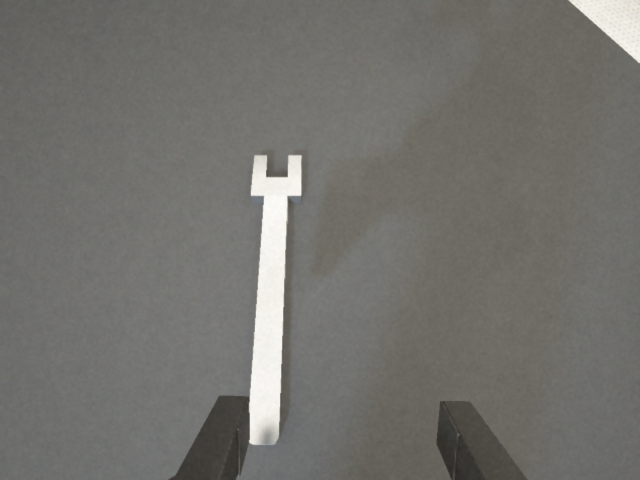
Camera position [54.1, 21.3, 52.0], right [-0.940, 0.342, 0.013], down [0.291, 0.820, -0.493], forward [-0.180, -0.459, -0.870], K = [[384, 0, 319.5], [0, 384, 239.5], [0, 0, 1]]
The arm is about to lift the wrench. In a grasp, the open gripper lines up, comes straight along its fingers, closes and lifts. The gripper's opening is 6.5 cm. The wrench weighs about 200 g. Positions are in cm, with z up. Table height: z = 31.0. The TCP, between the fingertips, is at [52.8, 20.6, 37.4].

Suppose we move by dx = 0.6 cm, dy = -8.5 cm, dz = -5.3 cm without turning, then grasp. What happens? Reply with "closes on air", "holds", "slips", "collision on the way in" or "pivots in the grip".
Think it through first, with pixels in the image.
Open fingertips: [214, 275] and [329, 278]
Their height above the table: 1.1 cm
Way in: clear.
The fingers overlap it by 0.4 cm from their tips.
Width at the pads: 1.4 cm
Once gripped, the pads press on it head-on.
Weight: about 200 g
Center of mass: [273, 262]
The pads can hold that.
Answer: holds

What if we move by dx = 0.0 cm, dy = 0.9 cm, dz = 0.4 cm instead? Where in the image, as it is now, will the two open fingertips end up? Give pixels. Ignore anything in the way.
[255, 446] and [455, 451]

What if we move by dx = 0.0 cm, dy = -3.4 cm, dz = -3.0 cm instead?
[240, 346] and [383, 350]

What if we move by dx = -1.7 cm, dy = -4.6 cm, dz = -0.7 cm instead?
[263, 291] and [416, 295]

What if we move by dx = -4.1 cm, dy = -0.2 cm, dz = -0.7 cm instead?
[355, 374] and [525, 378]

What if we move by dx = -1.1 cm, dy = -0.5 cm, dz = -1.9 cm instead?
[281, 397] and [443, 401]

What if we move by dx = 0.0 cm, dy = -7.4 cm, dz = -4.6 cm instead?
[226, 284] and [347, 287]

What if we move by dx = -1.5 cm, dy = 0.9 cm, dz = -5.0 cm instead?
[302, 435] and [444, 438]
